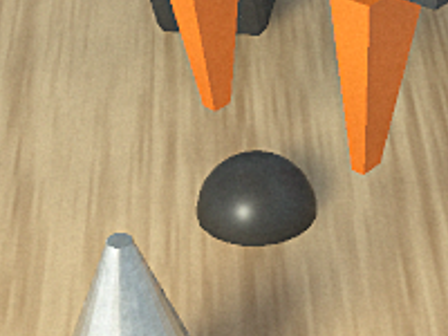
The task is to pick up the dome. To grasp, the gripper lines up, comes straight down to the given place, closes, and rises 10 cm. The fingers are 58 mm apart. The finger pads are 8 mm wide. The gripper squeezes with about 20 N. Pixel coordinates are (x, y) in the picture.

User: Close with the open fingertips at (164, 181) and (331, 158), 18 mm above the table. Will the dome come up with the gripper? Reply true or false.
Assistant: false
